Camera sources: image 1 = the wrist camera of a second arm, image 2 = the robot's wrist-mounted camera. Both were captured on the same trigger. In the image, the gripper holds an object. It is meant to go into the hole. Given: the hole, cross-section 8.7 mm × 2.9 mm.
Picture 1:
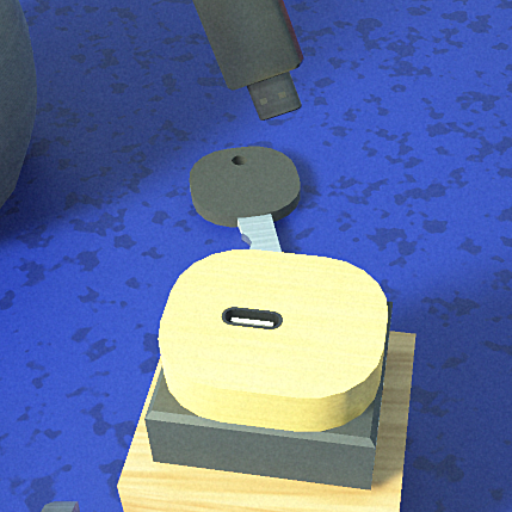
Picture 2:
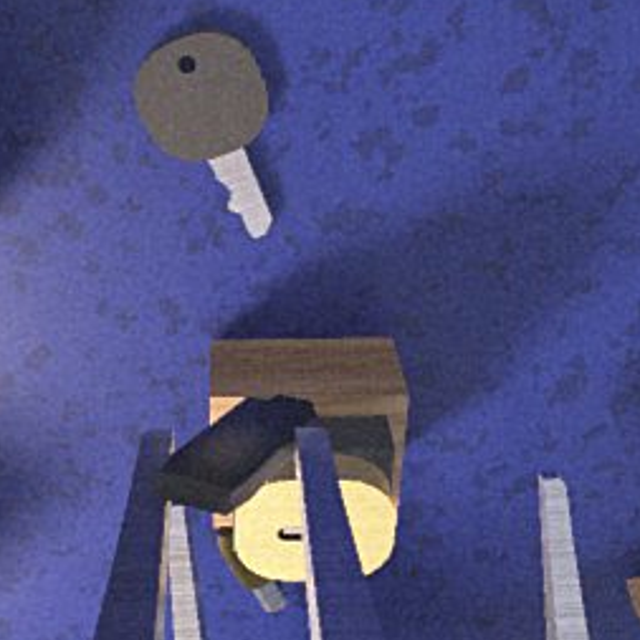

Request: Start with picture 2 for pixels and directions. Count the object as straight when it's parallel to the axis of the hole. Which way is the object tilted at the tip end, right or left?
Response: Right

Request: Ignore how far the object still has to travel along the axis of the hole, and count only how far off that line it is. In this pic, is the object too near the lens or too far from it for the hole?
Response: Too near

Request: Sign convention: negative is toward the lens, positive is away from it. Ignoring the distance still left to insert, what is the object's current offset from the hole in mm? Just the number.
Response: -42.8

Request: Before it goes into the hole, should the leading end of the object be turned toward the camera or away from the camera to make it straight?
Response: toward

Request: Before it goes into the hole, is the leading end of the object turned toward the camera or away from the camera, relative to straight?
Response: away
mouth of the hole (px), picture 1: (252, 318)
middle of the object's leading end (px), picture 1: (281, 113)
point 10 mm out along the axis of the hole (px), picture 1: (249, 272)
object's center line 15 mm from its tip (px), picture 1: (250, 32)
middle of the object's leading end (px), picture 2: (293, 403)
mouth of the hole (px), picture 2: (298, 534)
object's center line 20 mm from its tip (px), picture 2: (253, 438)
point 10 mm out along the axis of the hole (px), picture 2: (301, 569)
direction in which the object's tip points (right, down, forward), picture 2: [0.44, -0.18, 0.88]
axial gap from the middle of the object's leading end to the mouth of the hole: 8.4 mm
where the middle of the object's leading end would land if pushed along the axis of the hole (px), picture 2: (290, 376)
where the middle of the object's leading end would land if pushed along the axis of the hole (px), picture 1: (281, 151)
